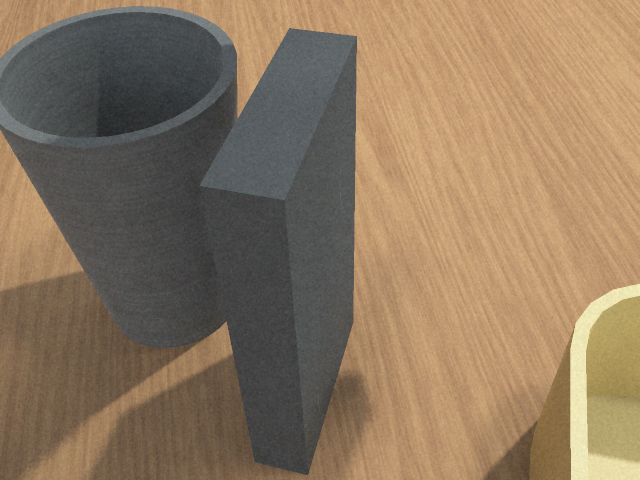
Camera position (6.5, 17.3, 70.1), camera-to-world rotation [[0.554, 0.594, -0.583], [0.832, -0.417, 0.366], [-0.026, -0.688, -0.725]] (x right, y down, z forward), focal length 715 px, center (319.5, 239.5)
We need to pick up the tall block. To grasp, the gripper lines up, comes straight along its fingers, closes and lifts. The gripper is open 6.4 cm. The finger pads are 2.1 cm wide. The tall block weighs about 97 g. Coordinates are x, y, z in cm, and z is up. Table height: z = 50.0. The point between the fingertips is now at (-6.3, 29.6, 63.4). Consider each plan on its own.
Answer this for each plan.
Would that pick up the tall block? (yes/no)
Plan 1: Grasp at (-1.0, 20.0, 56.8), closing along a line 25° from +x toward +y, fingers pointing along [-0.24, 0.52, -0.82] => no
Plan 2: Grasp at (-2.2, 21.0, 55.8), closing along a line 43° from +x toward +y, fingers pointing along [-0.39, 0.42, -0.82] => yes
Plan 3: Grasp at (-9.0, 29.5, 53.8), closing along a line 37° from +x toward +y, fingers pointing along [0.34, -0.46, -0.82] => no
